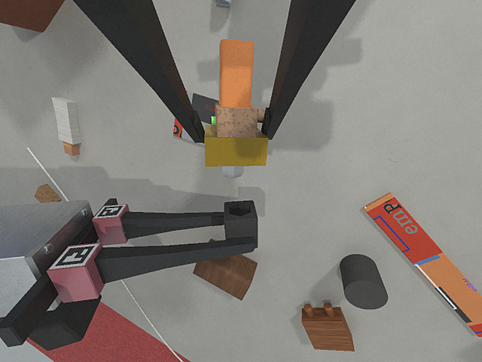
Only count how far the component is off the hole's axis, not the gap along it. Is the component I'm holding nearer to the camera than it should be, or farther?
It's farther than it should be.

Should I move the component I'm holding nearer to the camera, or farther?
I should move it nearer.

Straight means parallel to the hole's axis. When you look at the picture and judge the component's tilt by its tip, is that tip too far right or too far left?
The tip is too far left.

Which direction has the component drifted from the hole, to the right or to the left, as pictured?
It has drifted to the left.
